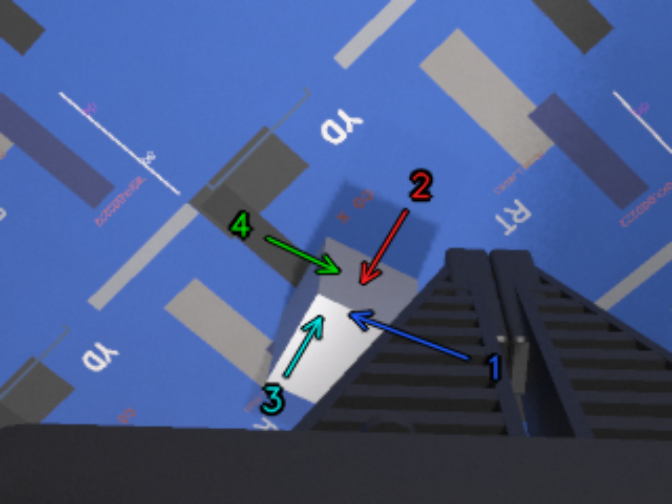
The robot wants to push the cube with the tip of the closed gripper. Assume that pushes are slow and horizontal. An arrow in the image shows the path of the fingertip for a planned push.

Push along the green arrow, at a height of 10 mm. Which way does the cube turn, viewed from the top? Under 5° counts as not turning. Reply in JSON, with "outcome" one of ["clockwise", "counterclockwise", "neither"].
{"outcome": "clockwise"}
